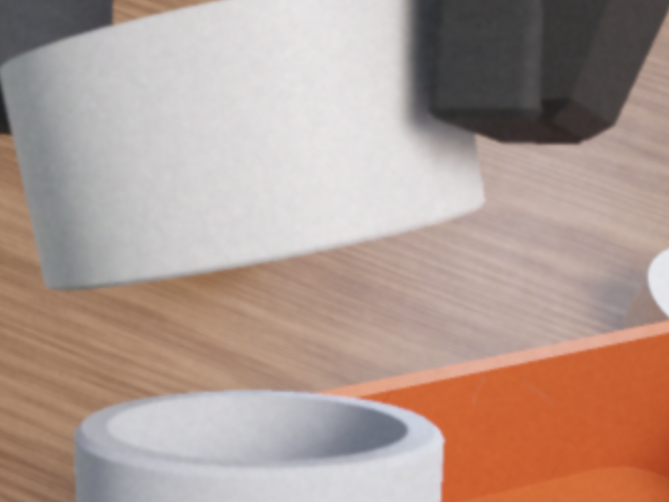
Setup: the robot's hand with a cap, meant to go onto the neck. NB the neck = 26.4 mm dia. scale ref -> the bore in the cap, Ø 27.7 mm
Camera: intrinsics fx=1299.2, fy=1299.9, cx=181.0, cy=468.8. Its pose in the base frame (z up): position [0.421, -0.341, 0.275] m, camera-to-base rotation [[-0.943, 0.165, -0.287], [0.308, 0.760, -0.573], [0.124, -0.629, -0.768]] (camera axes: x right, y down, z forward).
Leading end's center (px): x=261, y=245
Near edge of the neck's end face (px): x=256, y=468
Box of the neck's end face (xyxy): [81, 391, 435, 467]
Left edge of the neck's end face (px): x=82, y=422
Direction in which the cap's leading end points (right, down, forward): [0.19, 0.96, 0.22]
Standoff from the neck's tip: 12.4 mm
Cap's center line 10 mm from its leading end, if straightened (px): x=263, y=102

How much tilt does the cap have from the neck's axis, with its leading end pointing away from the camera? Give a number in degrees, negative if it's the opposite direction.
-1

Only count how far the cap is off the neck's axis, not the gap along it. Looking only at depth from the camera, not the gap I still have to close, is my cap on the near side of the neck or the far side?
It's on the far side.

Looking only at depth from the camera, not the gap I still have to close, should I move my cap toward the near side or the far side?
Toward the near side.

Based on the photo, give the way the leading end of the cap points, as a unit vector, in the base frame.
[-0.08, 0.66, -0.75]

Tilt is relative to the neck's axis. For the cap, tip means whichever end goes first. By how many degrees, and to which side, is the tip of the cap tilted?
11° to the right
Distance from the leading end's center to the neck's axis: 3.7 mm
